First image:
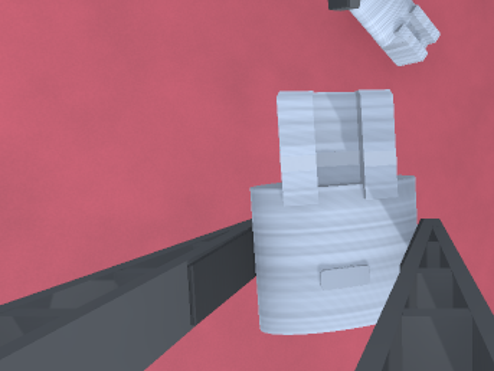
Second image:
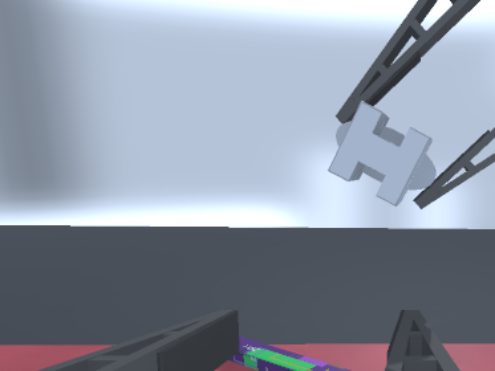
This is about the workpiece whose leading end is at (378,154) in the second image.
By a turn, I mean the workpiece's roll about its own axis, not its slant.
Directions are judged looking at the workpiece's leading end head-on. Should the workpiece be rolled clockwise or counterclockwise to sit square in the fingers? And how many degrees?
20° clockwise
